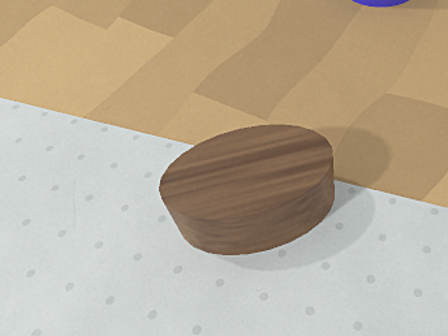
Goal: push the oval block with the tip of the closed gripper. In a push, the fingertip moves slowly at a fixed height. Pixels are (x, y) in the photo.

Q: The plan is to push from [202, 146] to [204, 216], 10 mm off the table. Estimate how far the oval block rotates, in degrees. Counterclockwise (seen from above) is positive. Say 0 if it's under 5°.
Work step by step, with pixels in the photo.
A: In the photo, it goes mostly down.
The center of mass is at [253, 188]. Projected to the push's height, it's at [256, 196].
The push's line passes left of the center of mass.
Pushing down, left of the center of mass, turns it counterclockwise.
Answer: 44
